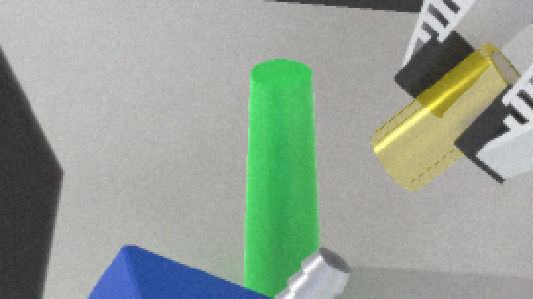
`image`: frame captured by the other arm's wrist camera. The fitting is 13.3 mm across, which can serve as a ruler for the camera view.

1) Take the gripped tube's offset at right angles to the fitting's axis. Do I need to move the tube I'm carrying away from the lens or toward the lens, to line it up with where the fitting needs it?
I need to move it toward the lens.
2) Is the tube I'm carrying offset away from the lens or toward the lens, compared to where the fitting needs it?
It's offset away from the lens.
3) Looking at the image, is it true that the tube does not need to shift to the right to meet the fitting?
No
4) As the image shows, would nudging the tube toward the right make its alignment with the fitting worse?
No
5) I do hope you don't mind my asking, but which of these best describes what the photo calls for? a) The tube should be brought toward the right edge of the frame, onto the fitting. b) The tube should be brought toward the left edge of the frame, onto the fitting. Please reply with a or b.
a
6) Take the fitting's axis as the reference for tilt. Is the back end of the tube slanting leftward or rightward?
It slants rightward.
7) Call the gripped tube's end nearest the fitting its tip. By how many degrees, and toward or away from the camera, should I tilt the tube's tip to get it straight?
7 degrees, toward the camera.
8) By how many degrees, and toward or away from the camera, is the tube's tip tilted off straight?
7 degrees, away from the camera.
